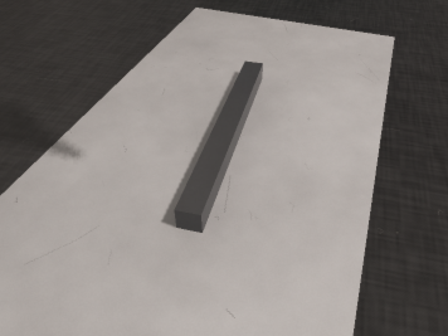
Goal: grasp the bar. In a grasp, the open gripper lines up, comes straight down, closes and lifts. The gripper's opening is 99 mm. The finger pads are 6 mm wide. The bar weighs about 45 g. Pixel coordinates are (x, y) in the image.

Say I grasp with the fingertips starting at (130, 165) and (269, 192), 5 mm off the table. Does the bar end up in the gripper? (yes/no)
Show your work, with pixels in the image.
Way in: clear.
The fingers overlap it by 11 mm from their tips.
Width at the pads: 16 mm
Once gripped, the pads press on it head-on.
Weight: about 45 g
Center of mass: (227, 129), 52 mm horizontally from the middle of where it's gripped
The pads can hold that.
Answer: yes
